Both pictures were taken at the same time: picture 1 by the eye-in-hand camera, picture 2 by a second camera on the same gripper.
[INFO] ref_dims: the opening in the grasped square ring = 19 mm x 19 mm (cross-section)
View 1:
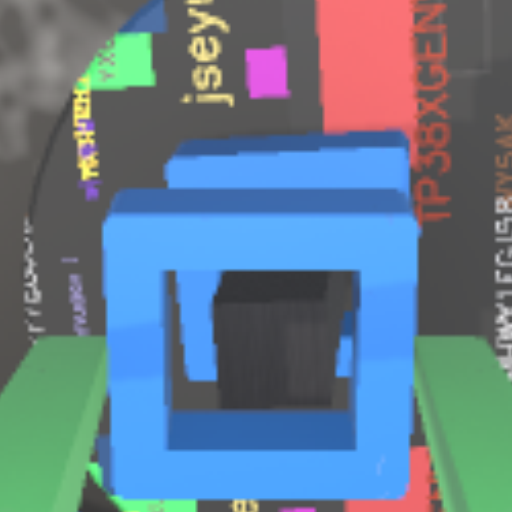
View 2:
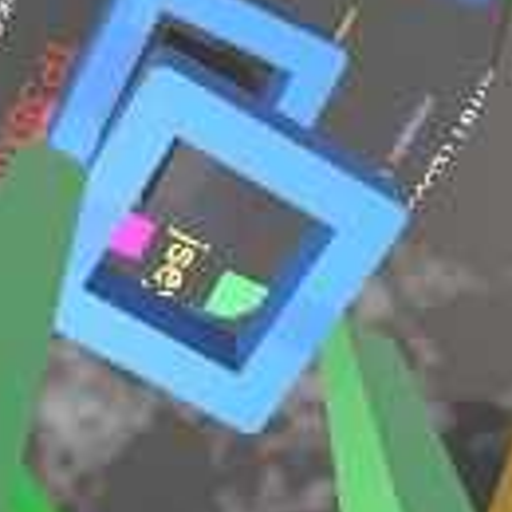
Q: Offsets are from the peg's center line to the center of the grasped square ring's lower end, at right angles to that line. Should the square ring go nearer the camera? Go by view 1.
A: No

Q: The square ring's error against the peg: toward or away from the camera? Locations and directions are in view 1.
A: Toward

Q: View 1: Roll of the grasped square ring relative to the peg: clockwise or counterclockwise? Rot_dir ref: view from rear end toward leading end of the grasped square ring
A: clockwise

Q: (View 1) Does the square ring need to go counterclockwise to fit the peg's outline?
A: Yes
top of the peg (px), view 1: (271, 356)
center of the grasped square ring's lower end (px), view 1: (260, 328)
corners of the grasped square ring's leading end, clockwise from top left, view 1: (112, 188), (409, 188), (399, 458), (122, 458)
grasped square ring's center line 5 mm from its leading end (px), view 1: (260, 344)
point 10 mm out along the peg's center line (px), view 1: (262, 392)
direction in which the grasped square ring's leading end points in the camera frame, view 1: [0.00, -0.36, 0.93]
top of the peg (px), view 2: (217, 188)
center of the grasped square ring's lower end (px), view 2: (208, 226)
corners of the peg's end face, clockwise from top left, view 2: (192, 117), (292, 163), (240, 257), (142, 213)
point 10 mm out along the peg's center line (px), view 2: (226, 223)
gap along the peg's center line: 2 mm
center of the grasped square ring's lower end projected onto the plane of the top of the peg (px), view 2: (206, 220)
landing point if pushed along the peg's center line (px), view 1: (262, 322)

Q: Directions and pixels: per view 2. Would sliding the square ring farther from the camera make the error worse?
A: Yes

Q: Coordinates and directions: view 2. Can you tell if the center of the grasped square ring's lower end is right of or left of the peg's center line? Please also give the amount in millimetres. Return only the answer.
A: 2 mm left

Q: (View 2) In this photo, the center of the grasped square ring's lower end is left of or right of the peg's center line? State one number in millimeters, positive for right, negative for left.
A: -2

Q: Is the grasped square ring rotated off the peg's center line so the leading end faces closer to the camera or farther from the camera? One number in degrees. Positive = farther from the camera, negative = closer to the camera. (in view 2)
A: +4
